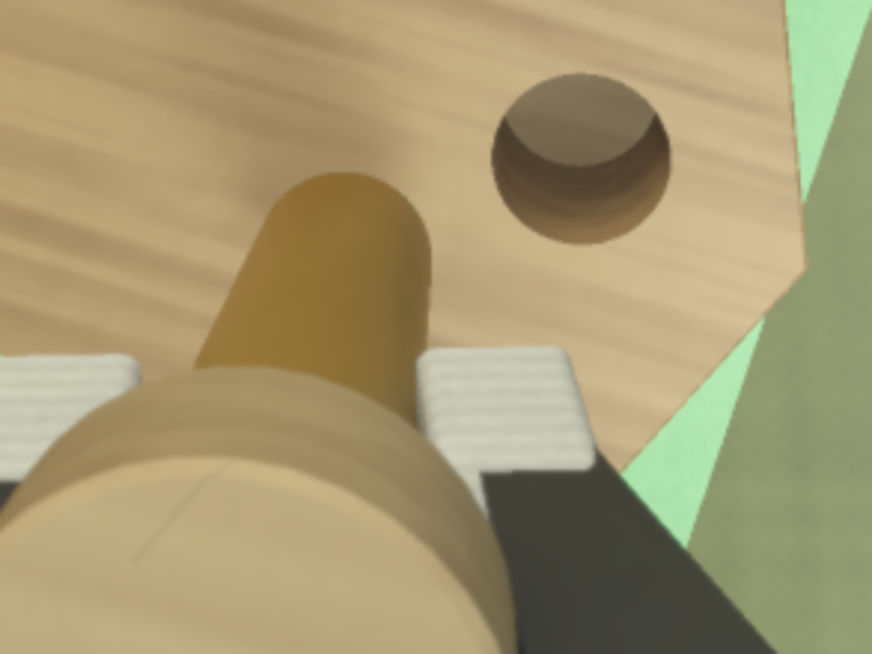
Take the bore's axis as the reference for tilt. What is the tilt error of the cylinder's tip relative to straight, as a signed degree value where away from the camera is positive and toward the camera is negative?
+7°

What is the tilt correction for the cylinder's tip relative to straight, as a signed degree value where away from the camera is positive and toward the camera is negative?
-7°

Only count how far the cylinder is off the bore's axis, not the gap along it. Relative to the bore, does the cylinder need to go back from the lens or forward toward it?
Forward toward the lens, 7.8 mm.

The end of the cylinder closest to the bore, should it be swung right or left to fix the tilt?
It should be swung right.

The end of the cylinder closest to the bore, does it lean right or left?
It leans left.

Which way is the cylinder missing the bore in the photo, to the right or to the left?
It's missing it to the left.

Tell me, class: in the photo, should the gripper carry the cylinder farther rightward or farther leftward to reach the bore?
It should carry it farther rightward.
